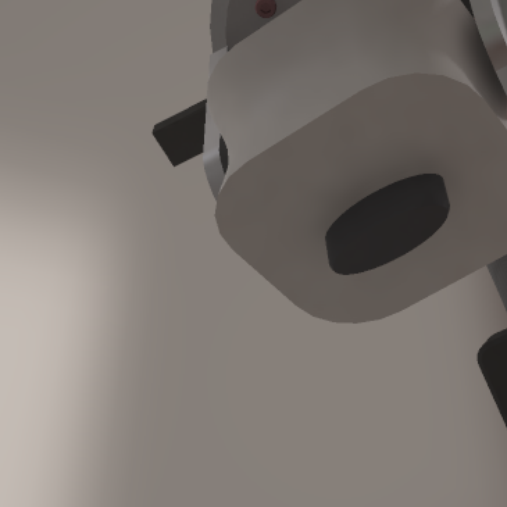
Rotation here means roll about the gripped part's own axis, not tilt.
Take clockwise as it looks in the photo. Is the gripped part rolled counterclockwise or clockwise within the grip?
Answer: counterclockwise

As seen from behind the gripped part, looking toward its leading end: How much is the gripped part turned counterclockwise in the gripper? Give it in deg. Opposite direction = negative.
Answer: -8

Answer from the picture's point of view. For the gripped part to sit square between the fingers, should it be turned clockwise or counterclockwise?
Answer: clockwise
